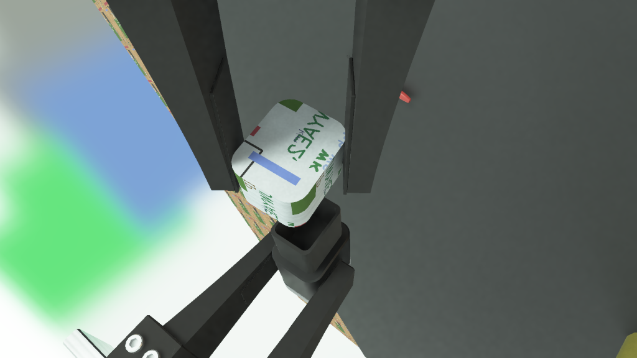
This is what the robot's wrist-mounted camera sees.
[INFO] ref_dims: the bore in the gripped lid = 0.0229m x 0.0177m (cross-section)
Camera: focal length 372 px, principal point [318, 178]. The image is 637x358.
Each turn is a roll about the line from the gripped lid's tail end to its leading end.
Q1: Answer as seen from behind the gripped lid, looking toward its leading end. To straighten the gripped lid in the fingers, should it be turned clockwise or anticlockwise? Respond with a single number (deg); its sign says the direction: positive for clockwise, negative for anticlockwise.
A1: -31
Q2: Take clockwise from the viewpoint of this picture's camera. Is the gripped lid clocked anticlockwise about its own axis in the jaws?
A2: no
